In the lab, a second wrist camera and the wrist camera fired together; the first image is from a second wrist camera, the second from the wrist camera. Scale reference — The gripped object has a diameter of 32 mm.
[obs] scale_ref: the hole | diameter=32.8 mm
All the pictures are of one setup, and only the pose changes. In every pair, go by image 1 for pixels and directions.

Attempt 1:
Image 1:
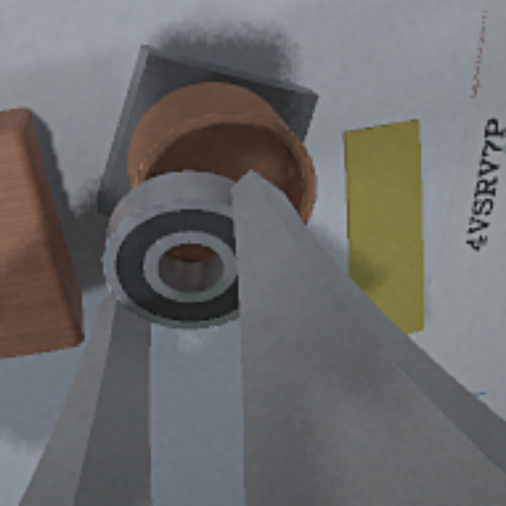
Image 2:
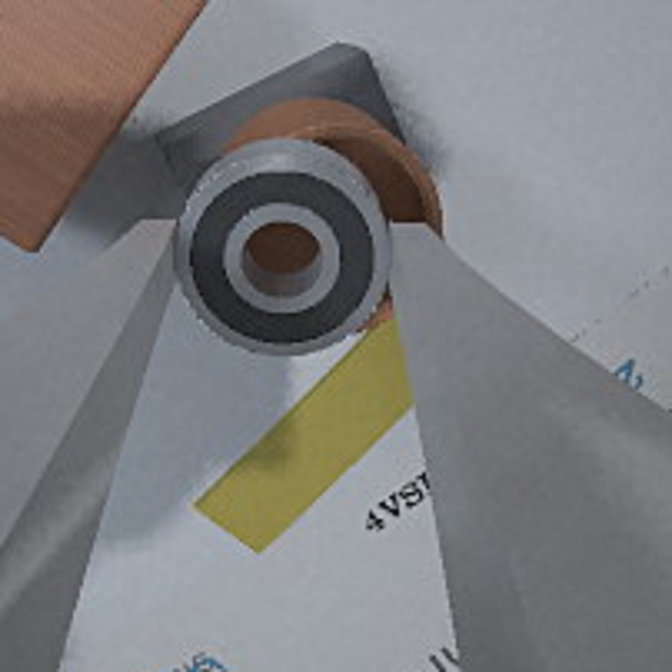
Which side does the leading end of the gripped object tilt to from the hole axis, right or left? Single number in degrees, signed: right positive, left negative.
+8
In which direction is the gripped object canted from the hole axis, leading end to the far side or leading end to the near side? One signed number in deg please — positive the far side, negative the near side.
-5
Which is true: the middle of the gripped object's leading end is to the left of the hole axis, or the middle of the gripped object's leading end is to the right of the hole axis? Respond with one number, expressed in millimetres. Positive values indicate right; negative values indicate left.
-10

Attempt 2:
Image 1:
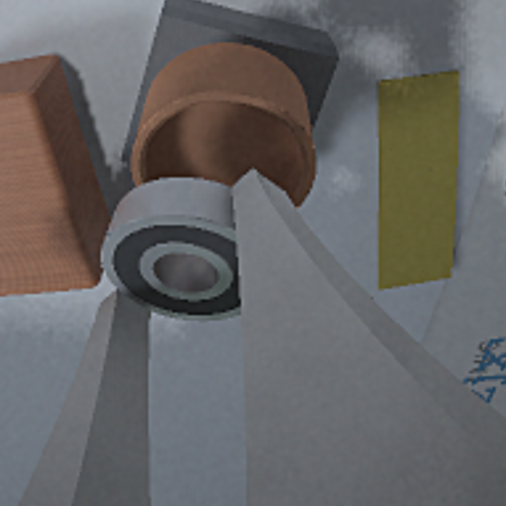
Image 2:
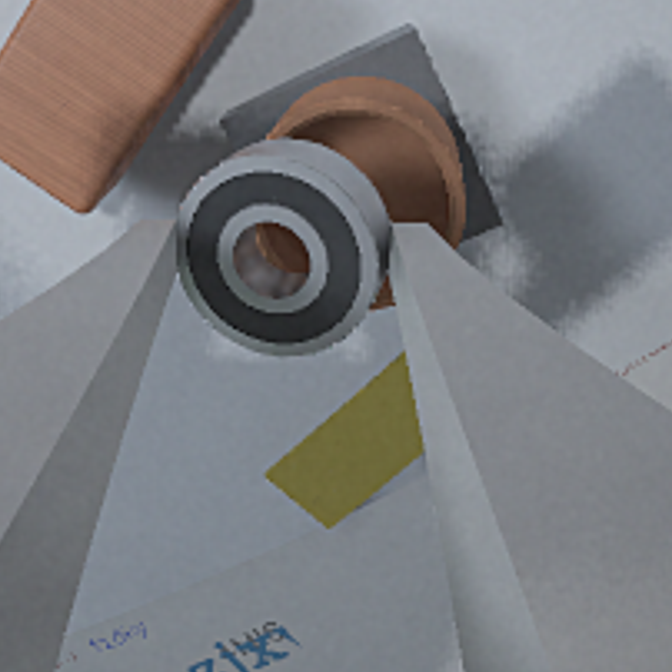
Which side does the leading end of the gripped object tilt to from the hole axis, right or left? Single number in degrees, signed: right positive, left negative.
+5
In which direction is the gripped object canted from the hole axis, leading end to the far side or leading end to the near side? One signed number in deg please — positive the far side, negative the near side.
-8
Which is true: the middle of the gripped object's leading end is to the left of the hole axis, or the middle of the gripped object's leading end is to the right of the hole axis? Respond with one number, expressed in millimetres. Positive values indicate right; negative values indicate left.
-5

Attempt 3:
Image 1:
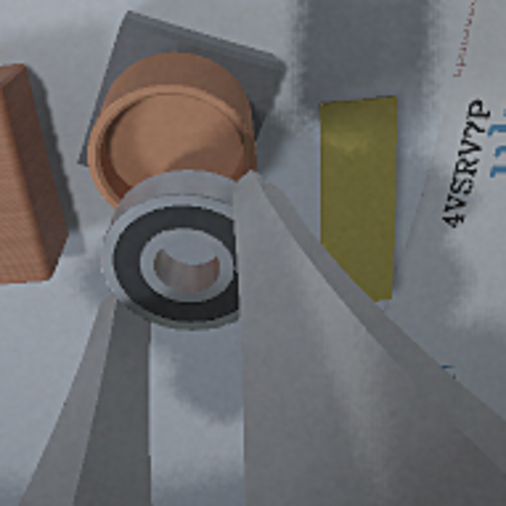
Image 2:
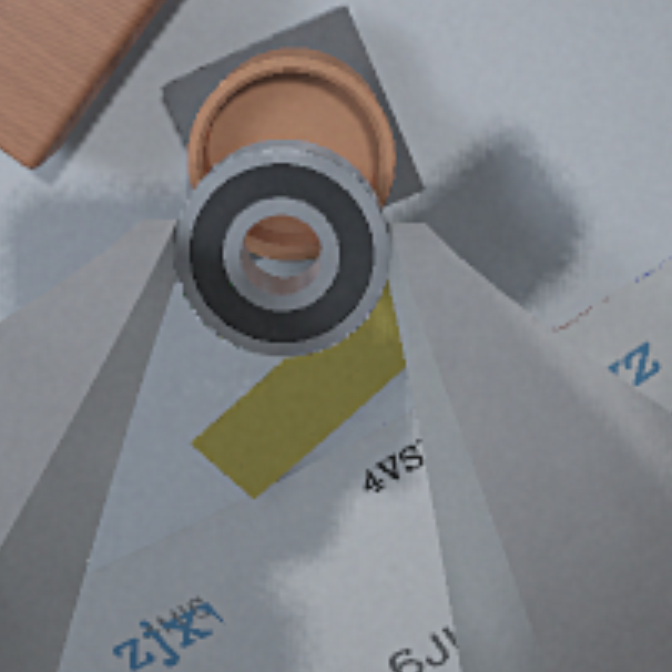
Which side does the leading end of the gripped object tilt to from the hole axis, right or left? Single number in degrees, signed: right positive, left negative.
+3
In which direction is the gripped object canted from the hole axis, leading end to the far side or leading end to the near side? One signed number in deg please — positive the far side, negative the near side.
+1
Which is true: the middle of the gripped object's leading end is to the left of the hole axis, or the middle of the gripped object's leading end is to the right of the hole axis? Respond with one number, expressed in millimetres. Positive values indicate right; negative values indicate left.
+6
